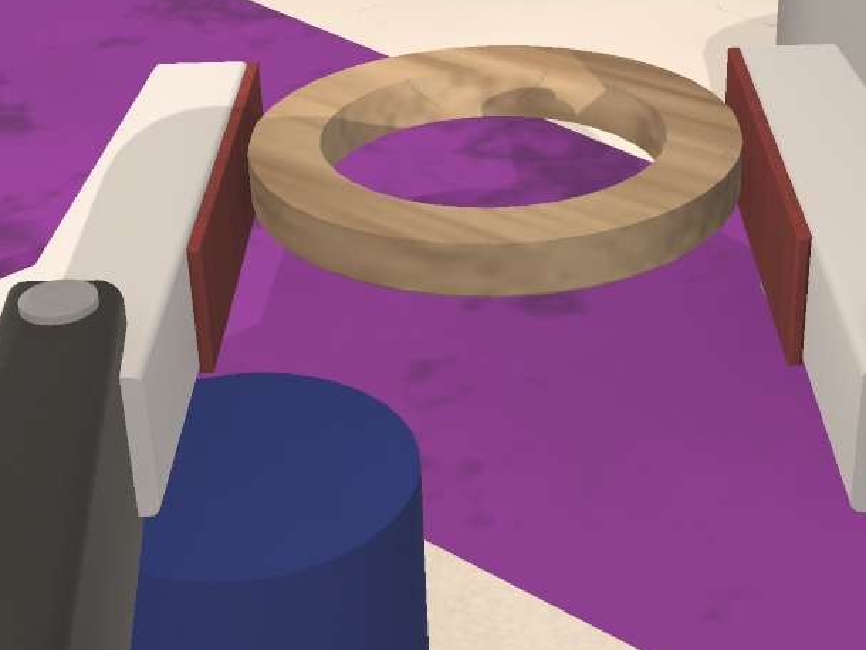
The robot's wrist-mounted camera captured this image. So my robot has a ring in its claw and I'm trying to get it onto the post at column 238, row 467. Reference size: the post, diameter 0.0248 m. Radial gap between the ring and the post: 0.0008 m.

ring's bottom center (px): [492, 182]
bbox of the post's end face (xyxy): [56, 372, 419, 582]
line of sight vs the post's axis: 55.9°
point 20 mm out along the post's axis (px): [211, 202]
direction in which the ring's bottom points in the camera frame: [0.06, 0.89, 0.46]
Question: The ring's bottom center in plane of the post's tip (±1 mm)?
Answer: no
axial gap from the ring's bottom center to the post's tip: 9.1 mm
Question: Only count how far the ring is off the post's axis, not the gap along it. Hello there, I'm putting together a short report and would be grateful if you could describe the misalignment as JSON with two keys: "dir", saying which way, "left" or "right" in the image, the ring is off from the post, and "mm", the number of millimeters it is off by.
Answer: {"dir": "right", "mm": 19.6}
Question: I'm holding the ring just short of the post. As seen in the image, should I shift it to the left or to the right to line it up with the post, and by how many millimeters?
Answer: To the left, 19.6 mm
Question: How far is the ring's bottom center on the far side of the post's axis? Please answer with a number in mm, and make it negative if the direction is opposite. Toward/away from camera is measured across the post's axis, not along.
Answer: 23.9
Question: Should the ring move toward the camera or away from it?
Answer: toward
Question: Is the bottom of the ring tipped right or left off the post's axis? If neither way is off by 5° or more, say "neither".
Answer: neither
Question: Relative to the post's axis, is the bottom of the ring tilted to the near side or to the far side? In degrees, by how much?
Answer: 0.0°
